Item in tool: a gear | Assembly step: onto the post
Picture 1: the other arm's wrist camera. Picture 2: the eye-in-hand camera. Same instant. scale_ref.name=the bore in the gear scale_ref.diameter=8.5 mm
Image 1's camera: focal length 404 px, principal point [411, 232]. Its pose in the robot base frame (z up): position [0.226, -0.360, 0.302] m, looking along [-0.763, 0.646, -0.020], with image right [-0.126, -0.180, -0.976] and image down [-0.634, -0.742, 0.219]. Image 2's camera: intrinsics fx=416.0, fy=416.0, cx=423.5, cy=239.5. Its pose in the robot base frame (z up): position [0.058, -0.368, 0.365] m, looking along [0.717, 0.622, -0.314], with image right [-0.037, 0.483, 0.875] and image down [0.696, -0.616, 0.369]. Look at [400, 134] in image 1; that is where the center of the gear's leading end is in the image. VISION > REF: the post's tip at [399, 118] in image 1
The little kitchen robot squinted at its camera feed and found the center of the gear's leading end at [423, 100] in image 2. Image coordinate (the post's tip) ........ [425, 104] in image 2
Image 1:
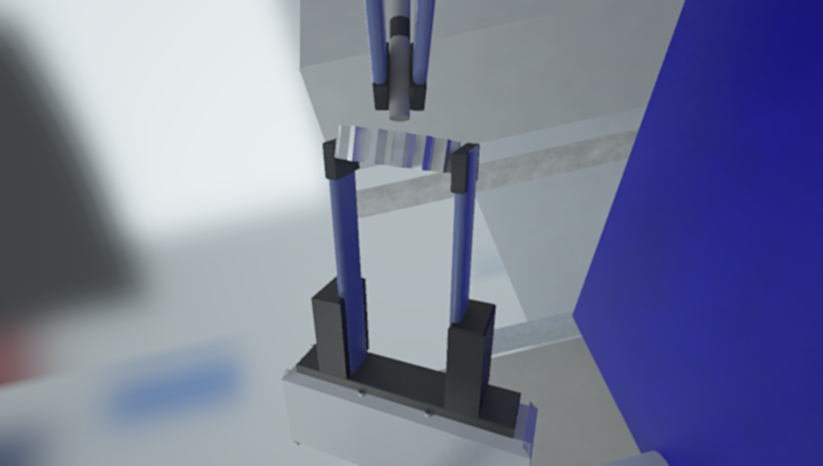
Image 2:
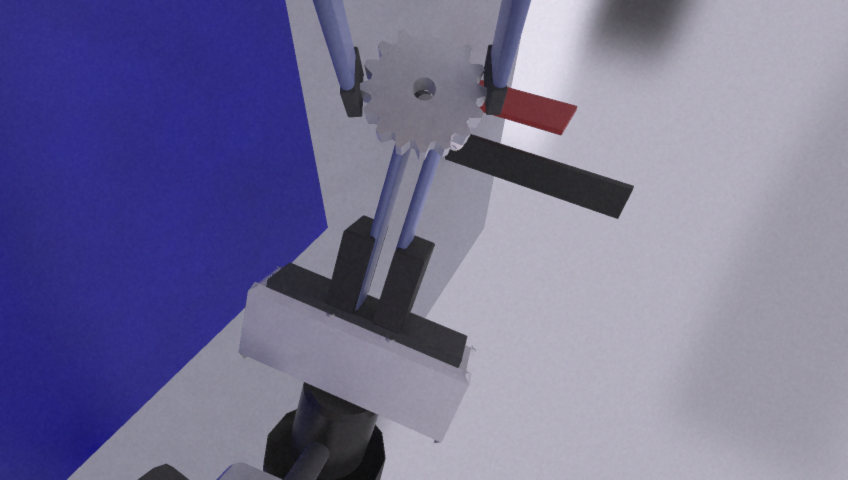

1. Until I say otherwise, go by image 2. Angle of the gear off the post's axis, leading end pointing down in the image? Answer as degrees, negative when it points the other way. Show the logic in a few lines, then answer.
Leading end at [423, 100]
10 mm back along its center line: [424, 90]
If it were straight, that would be at [418, 95]
The difference has a component of 4.9 px up in the image
At about 2.87 px/mm, that's 4.9 / 2.87 = 1.7 mm
Its rear end leans asin(1.7 / 10) = 10° that way, so its leading end points down in the image
Final answer: 10
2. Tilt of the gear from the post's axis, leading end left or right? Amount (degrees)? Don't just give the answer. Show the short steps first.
Leading end at [423, 100]
10 mm back along its center line: [424, 90]
If it were straight, that would be at [418, 95]
The difference has a component of 5.3 px right
At about 2.73 px/mm, that's 5.3 / 2.73 = 1.9 mm
Its rear end leans asin(1.9 / 10) = 11° that way, so its leading end points left
Final answer: Left, 11°
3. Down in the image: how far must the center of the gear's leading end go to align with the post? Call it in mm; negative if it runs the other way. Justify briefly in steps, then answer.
Leading end at [423, 100], post at [425, 104]
Gap along the axis ≈ 6.1 mm
Pushed straight on, it lands at [425, 103]
Its miss has a component of 0.5 px up in the image
Scale that way ≈ 2.59 px/mm
Offset = 0.5 / 2.59 = 0.2 mm
Final answer: 0.2
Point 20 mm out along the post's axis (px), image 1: [399, 171]
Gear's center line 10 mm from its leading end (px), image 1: [396, 161]
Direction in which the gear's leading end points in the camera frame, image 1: [0.13, -0.97, -0.19]
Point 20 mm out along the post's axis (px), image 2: [417, 93]
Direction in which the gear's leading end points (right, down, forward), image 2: [-0.04, 0.04, 1.00]
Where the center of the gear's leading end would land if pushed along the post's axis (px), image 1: [400, 118]
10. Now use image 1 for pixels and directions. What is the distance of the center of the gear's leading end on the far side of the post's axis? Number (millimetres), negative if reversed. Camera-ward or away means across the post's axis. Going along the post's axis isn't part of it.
0.1
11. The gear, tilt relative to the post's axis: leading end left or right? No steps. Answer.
Right
